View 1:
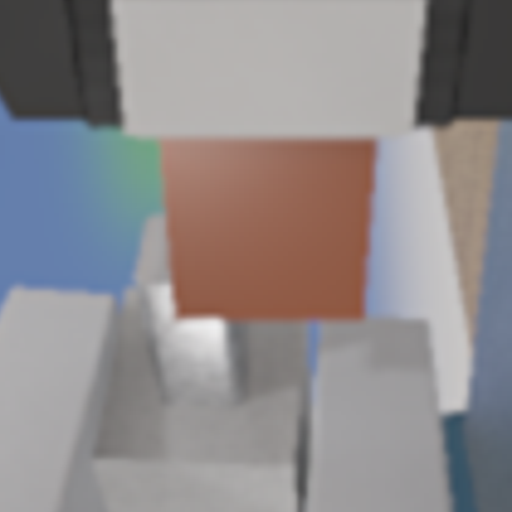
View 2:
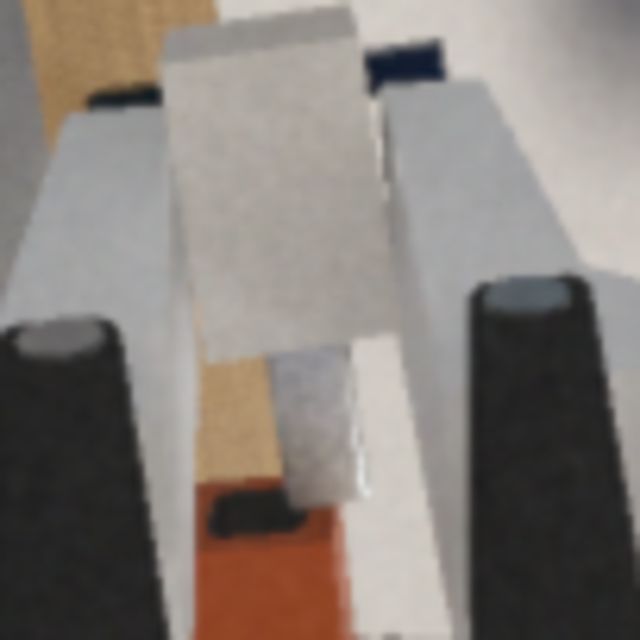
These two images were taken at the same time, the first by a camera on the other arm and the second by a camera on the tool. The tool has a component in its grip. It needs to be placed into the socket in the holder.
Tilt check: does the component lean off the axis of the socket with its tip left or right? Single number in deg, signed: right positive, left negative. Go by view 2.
2
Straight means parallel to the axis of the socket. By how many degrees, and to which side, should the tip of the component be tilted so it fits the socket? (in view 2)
2° to the left
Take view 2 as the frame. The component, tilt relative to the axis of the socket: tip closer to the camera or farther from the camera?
Closer
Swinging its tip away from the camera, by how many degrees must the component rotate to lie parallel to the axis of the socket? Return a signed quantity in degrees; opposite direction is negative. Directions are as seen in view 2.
5
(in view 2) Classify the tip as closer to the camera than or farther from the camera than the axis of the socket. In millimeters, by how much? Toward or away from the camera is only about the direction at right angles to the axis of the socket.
Farther, 1 mm
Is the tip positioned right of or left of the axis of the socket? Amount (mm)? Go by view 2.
Right, 5 mm
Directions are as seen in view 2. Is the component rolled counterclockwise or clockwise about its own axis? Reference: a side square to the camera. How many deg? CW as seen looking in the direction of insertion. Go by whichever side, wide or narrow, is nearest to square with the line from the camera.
Unclear from this view: somewhere between 26° clockwise and 10° counterclockwise. I'd look again from closer, or from another side.
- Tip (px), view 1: (187, 247)
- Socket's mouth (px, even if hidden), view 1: (268, 256)
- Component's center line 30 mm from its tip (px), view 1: (222, 490)
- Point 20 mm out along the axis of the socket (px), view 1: (268, 452)
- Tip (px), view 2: (329, 490)
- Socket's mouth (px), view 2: (258, 511)
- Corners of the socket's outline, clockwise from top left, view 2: (215, 493), (308, 485), (304, 530), (207, 538)
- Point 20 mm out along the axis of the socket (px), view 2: (227, 254)
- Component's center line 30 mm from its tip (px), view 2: (268, 93)
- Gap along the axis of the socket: 1 mm
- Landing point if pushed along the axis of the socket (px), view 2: (329, 497)
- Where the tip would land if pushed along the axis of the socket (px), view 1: (186, 242)
